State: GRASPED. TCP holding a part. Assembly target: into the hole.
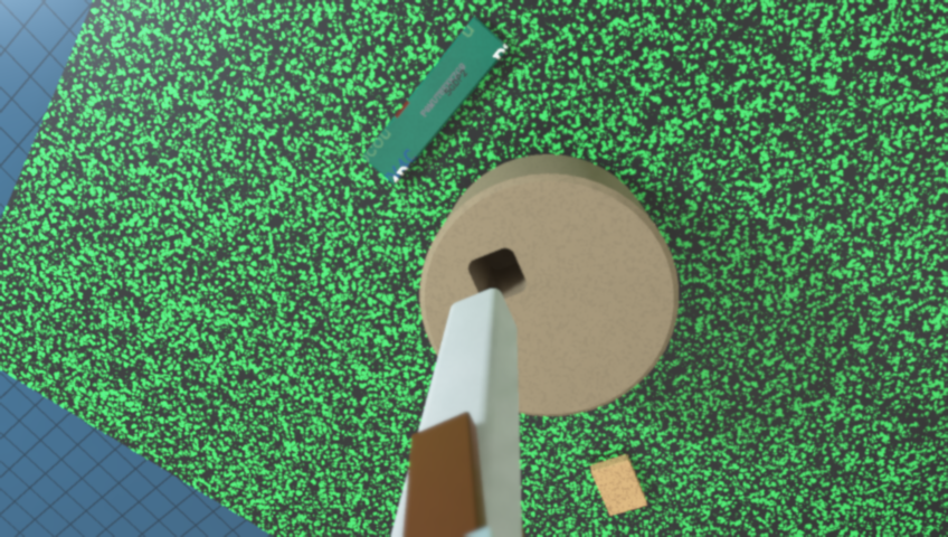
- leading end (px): [483, 319]
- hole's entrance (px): [497, 276]
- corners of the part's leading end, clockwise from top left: [447, 306], [498, 285], [519, 333], [469, 353]
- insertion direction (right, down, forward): [0.10, -0.30, 0.95]
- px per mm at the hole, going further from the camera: 3.1
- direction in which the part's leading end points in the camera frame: [0.05, -0.28, 0.96]
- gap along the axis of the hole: 40.7 mm
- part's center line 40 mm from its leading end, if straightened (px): [465, 399]

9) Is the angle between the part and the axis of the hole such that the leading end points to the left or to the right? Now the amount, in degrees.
left, 2.4°

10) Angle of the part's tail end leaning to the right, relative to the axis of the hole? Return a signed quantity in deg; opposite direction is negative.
2.4

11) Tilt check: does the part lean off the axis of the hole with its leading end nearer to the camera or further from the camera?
further

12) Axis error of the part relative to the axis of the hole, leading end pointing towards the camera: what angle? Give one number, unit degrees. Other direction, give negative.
-1.7

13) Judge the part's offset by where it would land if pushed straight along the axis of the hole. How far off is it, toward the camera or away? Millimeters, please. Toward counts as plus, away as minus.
+1.7 mm
